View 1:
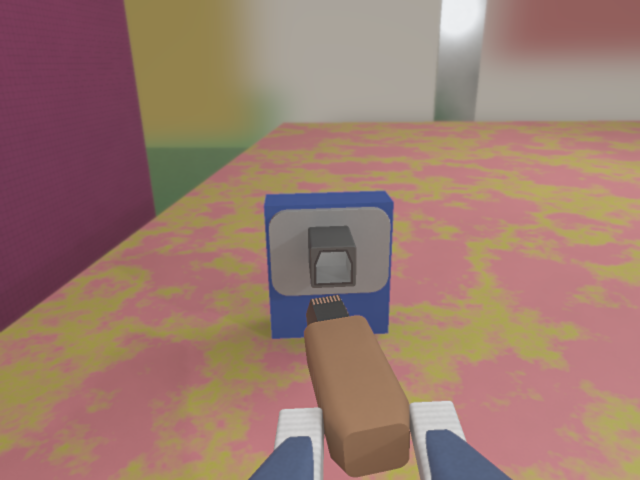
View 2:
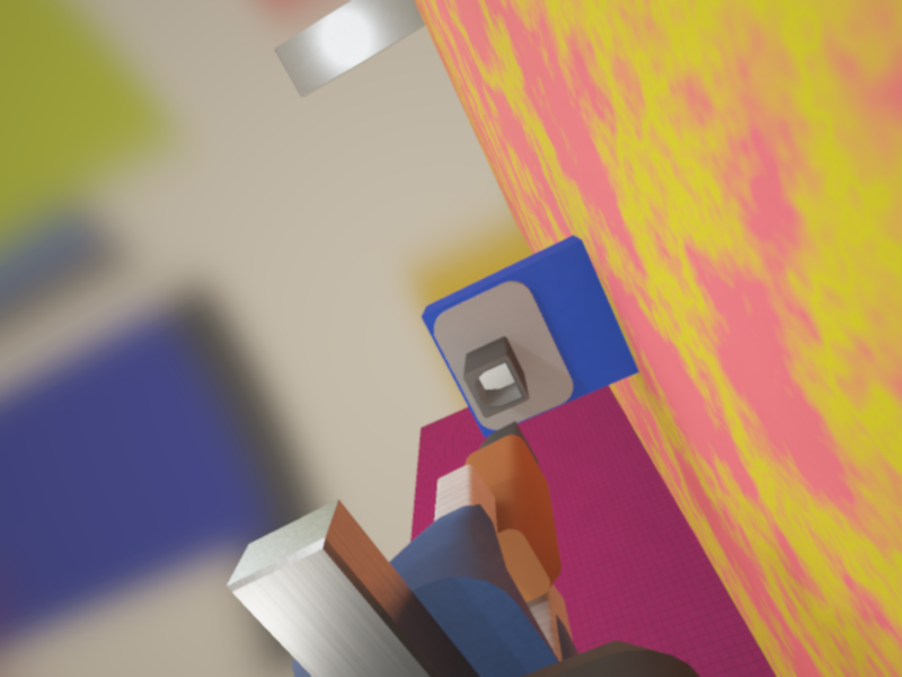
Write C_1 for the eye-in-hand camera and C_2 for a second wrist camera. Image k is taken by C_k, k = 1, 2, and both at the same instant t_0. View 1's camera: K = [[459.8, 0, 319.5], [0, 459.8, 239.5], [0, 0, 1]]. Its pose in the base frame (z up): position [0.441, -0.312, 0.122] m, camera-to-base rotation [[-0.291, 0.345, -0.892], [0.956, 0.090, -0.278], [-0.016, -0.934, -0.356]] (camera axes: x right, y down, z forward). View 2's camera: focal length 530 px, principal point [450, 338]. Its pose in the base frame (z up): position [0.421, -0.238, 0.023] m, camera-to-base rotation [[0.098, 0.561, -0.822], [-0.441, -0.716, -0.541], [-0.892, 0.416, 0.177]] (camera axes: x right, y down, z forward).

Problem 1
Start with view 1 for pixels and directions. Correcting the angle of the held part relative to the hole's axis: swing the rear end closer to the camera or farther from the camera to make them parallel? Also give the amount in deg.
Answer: closer, 1.3°
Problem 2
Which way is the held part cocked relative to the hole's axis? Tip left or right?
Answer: left
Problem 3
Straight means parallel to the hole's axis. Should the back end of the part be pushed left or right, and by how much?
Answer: Left, 6.3°
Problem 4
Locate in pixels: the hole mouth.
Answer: [333, 267]
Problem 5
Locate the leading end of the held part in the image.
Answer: [326, 313]
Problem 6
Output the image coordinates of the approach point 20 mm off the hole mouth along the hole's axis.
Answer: [338, 291]
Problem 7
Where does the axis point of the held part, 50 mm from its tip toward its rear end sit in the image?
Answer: [368, 428]
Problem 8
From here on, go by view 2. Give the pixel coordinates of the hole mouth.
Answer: [496, 387]
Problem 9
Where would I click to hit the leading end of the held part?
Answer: [507, 450]
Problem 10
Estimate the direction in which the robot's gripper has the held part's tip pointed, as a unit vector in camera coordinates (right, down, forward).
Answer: [0.11, -0.17, 0.98]
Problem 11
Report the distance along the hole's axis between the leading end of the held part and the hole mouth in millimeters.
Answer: 35.2 mm
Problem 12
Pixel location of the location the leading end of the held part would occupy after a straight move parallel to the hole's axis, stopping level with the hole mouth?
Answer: [503, 401]
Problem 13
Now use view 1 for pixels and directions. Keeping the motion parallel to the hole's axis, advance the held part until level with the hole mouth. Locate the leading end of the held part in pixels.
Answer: [319, 268]
